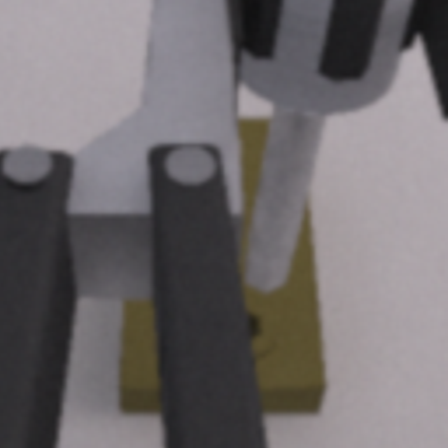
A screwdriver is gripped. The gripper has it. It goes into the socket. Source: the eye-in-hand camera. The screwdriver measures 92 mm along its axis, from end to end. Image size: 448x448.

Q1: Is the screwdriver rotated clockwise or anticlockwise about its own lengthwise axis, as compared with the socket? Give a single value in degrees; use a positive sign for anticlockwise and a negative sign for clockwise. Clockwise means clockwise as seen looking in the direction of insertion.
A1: 1
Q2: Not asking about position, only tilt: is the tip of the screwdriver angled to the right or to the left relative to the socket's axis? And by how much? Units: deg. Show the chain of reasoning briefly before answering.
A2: Tip at (264, 276)
50 mm back along its center line: (310, 59)
If it were straight, that would be at (289, 74)
The difference has a component of 19.8 px to the right
At about 7.25 px/mm, that's 19.8 / 7.25 = 2.7 mm
Its top leans asin(2.7 / 50) = 3° that way, so its tip points to the left
Answer: Left, 3 deg
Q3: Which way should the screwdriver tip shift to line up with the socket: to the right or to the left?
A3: Left
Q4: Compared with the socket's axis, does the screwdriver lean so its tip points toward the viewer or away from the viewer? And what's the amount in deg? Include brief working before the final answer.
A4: Tip at (264, 276)
50 mm back along its center line: (310, 59)
If it were straight, that would be at (289, 74)
The difference has a component of 17.3 px away from the viewer
At about 5.06 px/mm, that's 17.3 / 5.06 = 3.4 mm
Its top leans asin(3.4 / 50) = 4° that way, so its tip points toward the viewer
Answer: Toward, 4 deg
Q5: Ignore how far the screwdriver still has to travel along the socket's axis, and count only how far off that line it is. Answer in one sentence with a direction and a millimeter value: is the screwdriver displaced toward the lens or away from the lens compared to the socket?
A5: It is displaced 6.4 mm toward the lens.
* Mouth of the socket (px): (241, 325)
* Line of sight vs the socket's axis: 31 deg
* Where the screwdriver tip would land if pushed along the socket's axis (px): (252, 354)
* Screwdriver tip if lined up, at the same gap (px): (251, 244)
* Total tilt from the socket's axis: 5 deg
